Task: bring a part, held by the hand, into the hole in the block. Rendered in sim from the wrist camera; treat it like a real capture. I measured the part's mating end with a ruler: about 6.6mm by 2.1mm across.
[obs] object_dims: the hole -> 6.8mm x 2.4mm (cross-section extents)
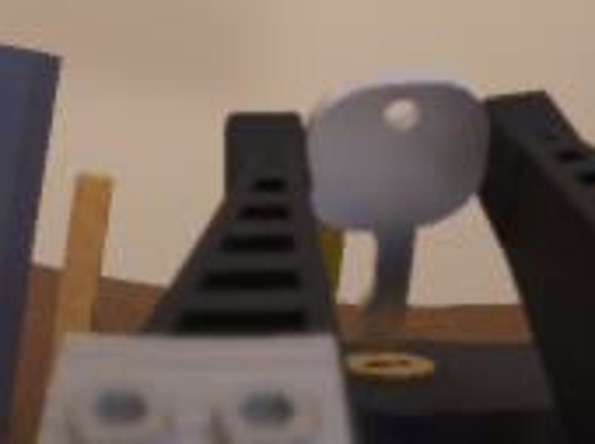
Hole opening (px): (388,364)
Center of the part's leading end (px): (374,350)
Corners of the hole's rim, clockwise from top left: (361,363), (407,360), (414,364), (368,367)
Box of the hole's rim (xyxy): [361, 360, 414, 367]
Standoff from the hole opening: 1.7 mm
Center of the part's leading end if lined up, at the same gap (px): (389,352)
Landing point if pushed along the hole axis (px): (373,361)
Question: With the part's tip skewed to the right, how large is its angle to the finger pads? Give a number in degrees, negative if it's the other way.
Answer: 0
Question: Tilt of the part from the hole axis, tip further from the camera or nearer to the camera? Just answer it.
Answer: Further
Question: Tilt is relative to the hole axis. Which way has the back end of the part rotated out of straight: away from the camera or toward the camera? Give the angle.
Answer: Toward the camera, 32°
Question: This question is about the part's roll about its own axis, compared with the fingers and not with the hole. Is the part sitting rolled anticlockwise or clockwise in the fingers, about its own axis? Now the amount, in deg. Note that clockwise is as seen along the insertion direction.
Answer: Unclear from this view: probably between 10° clockwise and 24° anticlockwise. I'd look again from closer, or from another side.
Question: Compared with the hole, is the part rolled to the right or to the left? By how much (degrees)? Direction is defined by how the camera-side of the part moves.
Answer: Hard to tell from this view: probably between 36° left and 2° left. I'd look again from closer, or from another side.
